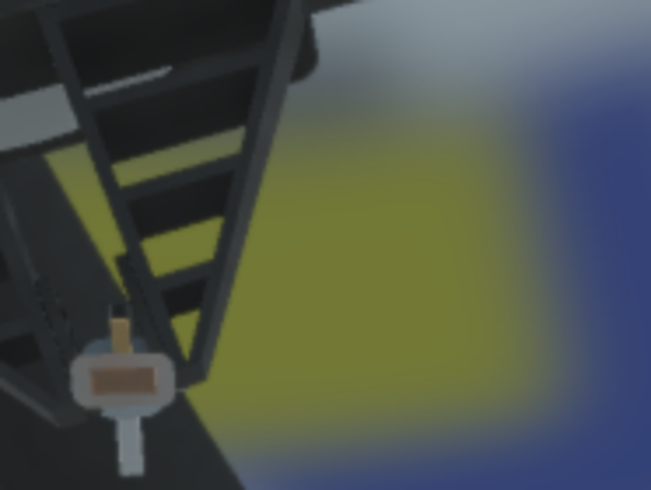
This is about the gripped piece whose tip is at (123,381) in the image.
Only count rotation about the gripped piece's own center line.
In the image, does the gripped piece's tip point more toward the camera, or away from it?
Toward

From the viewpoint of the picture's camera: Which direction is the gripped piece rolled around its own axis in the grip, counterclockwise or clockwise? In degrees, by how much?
Clockwise, 17°

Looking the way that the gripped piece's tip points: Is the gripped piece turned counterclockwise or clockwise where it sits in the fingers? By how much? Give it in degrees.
Counterclockwise, 17°

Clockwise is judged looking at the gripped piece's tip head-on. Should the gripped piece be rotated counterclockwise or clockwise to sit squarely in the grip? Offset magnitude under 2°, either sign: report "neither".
Counterclockwise
